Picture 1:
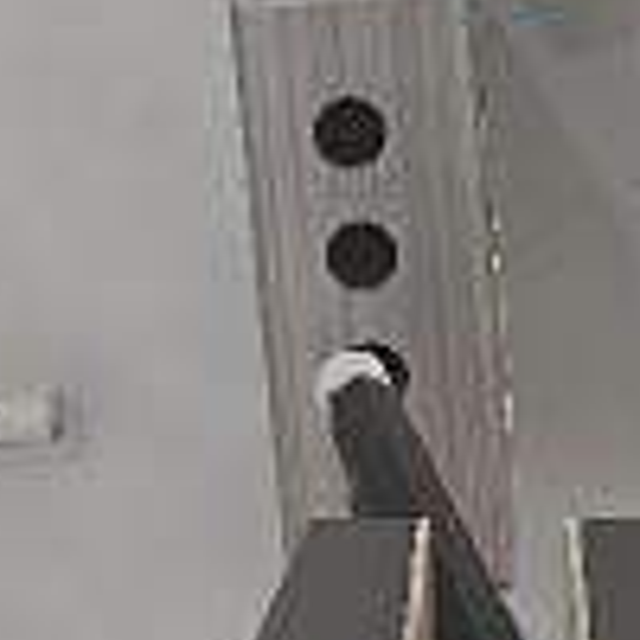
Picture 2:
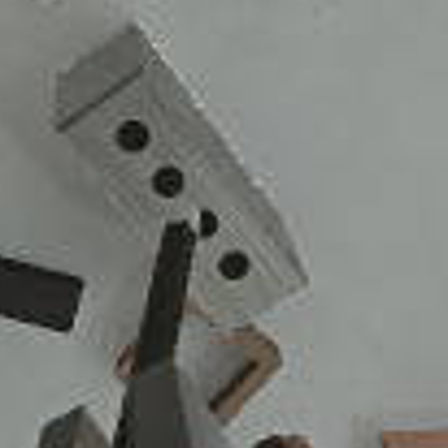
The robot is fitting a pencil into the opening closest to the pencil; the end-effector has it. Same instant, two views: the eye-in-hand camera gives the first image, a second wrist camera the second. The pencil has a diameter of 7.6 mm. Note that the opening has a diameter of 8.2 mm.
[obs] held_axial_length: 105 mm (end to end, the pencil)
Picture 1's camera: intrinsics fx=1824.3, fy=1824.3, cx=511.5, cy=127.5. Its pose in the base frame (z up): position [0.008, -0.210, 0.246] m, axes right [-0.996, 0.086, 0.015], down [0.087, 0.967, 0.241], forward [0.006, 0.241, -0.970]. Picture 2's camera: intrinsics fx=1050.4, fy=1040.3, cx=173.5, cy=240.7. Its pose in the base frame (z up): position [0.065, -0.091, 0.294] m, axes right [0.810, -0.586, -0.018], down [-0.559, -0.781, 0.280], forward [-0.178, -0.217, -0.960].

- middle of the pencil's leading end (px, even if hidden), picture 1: (351, 384)
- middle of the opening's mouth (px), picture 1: (373, 378)
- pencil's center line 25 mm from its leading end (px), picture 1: (379, 450)
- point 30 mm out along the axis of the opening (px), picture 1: (349, 444)
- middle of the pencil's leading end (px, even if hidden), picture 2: (183, 212)
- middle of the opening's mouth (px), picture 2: (168, 181)
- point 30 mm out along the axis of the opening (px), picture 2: (178, 232)
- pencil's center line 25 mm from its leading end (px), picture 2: (172, 267)
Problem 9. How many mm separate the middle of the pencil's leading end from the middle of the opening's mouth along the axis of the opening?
Hard to tell from this far: about 0 to 21 mm. A closer look would settle it.
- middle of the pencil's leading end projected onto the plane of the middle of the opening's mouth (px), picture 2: (178, 188)
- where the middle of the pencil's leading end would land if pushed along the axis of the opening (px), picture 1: (363, 355)
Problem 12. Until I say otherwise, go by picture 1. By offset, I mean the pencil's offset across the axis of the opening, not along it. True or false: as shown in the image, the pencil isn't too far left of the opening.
False
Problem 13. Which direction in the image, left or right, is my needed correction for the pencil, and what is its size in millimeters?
Right, 1.1 mm
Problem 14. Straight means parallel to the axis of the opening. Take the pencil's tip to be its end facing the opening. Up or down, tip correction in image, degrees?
Down 2°
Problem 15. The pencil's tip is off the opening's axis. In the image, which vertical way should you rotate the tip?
Down
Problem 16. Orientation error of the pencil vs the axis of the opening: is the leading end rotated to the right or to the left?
left
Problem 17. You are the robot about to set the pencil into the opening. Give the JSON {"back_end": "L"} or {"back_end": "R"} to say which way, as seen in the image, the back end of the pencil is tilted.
{"back_end": "R"}
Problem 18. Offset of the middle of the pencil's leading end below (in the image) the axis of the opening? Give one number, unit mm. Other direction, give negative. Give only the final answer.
-2.7
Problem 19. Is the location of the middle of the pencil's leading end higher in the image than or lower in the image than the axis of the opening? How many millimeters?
2.7 mm higher
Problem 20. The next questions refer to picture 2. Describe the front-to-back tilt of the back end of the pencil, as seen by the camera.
Leaning away from the camera
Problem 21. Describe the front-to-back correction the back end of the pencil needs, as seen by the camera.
Leaning toward the camera
